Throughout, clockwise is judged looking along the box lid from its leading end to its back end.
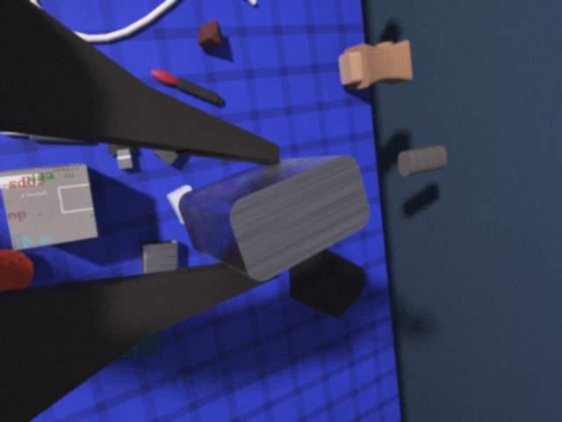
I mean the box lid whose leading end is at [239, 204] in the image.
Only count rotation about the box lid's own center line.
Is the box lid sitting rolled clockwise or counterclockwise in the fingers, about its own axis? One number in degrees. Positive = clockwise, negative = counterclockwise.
22

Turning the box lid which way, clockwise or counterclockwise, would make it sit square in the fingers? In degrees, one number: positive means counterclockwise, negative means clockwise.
22
